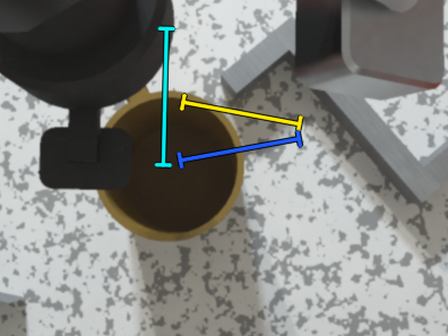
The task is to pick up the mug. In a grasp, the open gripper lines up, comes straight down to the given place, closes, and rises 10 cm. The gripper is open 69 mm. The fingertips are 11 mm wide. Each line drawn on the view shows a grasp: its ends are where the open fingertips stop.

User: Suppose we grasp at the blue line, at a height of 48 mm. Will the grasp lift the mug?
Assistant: Yes.
